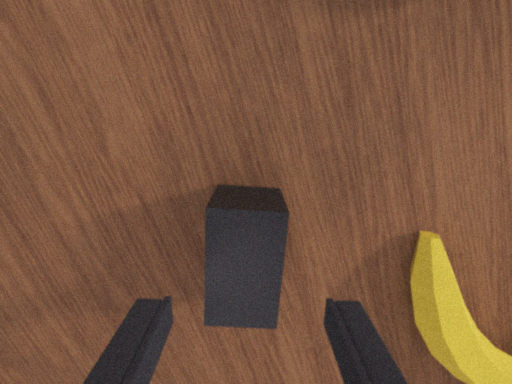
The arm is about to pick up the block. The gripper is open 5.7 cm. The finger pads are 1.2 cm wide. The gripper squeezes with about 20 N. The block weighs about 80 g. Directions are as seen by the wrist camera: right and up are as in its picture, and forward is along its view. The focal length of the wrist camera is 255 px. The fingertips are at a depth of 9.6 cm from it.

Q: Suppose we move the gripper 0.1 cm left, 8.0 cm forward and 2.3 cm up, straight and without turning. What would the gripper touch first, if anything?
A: The table

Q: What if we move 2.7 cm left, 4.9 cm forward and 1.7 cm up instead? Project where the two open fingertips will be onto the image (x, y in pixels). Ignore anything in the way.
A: (152, 239) and (253, 241)

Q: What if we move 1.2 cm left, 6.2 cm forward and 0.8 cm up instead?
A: (185, 249) and (278, 250)

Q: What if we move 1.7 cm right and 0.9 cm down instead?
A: (218, 332) and (369, 333)

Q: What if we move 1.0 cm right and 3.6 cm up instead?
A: (199, 212) and (350, 214)

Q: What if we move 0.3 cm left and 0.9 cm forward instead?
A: (171, 298) and (310, 300)

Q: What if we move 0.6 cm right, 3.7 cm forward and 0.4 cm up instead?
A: (207, 268) and (316, 270)

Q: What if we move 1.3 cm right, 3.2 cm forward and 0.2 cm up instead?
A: (220, 275) and (333, 277)

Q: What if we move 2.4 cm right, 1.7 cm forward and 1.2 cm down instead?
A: (240, 317) and (368, 318)
